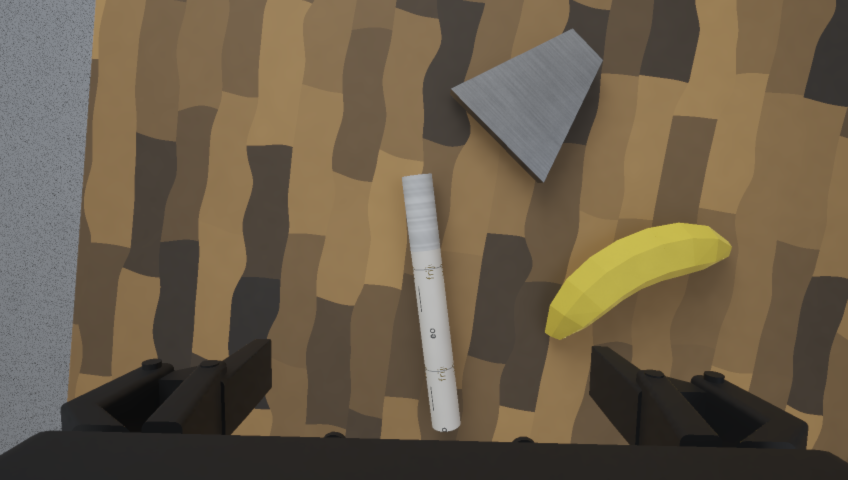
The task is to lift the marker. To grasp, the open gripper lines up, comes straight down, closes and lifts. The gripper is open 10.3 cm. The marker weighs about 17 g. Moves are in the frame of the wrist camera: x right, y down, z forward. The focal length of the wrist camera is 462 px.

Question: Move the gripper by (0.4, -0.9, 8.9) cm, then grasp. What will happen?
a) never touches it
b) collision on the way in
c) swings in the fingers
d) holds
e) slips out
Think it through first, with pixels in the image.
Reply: Open fingertips: (336, 300) and (535, 304)
Their height above the table: 2.3 cm
Way in: clear.
Between the pads: nothing. They close 0.7 cm short of it.
Answer: a
